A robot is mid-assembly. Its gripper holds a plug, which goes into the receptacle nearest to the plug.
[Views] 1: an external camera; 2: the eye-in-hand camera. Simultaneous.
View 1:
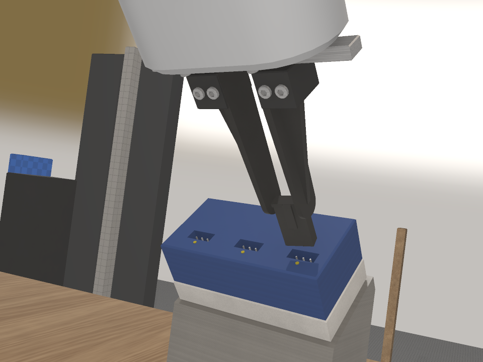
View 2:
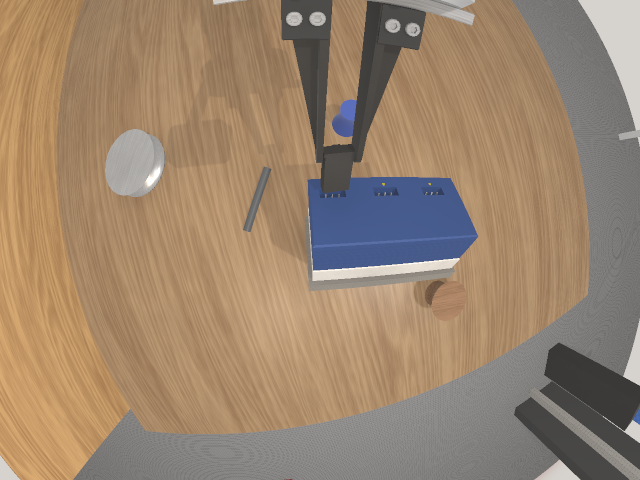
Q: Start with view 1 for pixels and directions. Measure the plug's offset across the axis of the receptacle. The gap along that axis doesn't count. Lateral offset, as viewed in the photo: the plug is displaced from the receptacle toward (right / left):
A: Right
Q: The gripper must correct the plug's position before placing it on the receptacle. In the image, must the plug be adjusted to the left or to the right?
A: To the left
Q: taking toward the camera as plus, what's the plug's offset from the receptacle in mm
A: -2.3 mm
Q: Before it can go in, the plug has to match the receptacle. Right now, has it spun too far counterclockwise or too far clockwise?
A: counterclockwise
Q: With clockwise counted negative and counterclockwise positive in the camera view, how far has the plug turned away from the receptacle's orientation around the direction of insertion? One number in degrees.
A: +10°
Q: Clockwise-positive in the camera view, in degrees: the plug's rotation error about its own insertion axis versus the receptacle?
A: -10°
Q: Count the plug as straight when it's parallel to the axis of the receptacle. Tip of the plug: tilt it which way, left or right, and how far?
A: 3° to the left
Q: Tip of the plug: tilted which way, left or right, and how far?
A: 3° to the right
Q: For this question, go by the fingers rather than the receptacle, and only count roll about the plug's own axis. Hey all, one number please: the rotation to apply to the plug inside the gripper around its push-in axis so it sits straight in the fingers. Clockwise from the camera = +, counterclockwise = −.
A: 10°
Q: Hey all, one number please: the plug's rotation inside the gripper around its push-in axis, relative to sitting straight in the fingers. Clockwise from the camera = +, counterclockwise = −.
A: -10°
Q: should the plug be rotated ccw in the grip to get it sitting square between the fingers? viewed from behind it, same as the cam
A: no
